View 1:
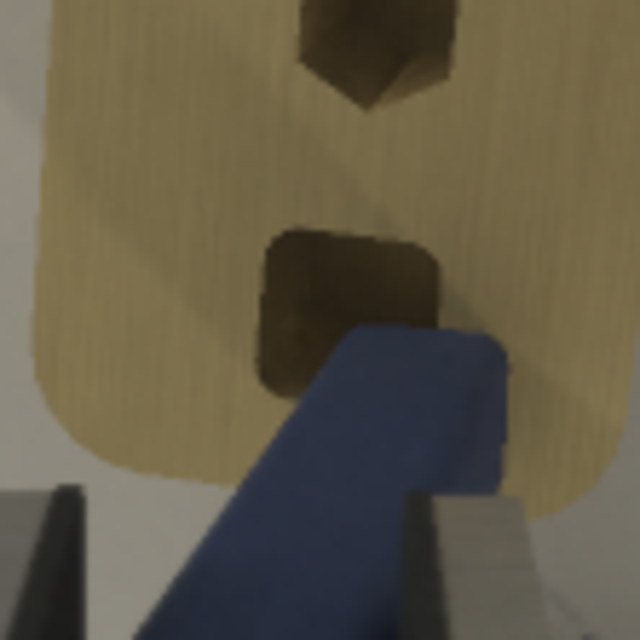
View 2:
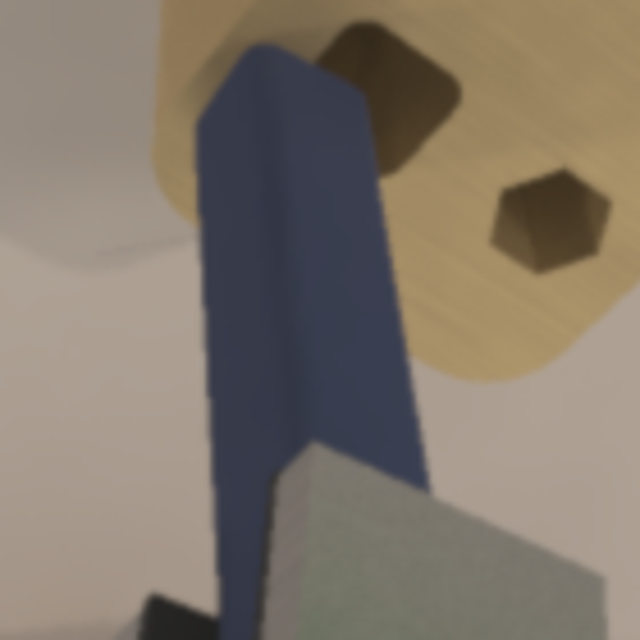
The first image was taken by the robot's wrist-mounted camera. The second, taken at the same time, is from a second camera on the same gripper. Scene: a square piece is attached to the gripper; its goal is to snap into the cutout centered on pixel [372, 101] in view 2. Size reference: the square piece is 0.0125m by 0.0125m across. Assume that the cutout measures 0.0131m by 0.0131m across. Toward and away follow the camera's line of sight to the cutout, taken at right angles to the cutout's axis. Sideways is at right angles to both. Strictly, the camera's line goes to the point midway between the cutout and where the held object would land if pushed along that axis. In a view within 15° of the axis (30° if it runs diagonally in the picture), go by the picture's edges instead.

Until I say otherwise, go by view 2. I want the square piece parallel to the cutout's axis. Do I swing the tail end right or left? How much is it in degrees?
Left, 2.6°
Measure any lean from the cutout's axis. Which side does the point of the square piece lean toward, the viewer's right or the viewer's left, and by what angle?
The viewer's left, 2.6°
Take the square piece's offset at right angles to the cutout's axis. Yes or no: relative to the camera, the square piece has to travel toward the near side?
Yes
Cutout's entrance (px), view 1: (347, 322)
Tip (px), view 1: (421, 410)
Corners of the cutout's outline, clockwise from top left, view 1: (267, 223), (446, 246), (427, 419), (251, 395)
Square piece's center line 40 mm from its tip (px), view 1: (331, 595)
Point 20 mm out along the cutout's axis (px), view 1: (301, 405)
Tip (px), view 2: (279, 117)
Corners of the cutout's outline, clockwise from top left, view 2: (359, 7), (474, 90), (384, 187), (269, 113)
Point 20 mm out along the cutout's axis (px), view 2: (385, 234)
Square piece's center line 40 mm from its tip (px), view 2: (313, 421)
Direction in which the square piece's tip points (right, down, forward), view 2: [-0.15, -0.73, 0.67]
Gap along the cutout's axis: 0 mm
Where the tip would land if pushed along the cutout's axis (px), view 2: (279, 114)
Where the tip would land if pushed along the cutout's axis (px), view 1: (422, 408)
